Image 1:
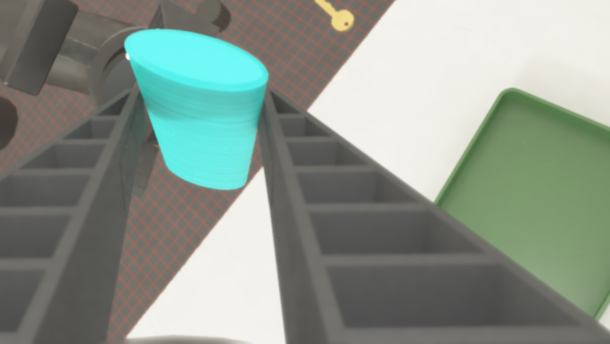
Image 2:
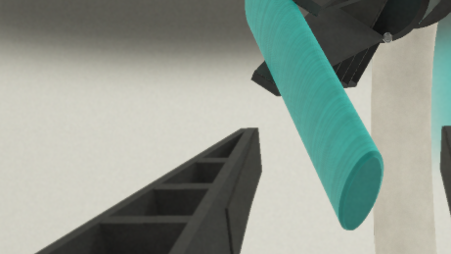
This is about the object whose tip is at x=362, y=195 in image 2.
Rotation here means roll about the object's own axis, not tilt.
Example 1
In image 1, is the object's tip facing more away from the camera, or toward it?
away

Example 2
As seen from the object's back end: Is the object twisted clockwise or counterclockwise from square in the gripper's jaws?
clockwise

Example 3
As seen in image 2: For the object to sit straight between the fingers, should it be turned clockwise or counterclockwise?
clockwise
